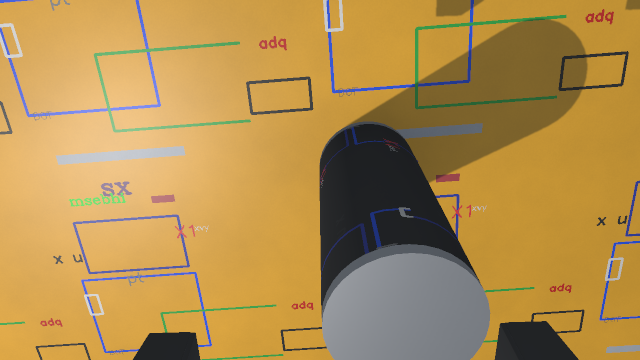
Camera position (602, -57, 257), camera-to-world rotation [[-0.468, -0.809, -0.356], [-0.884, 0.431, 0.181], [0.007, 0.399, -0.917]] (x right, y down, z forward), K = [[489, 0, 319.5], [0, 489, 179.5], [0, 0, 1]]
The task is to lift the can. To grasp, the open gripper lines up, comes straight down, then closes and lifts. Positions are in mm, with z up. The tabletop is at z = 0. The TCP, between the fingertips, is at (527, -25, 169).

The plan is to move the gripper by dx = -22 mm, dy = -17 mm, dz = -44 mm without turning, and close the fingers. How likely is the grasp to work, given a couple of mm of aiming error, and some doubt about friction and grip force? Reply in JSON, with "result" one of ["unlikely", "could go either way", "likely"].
{"result": "likely"}

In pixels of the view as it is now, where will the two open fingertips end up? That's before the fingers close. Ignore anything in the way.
(309, 283) and (522, 277)

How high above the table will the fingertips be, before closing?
125 mm
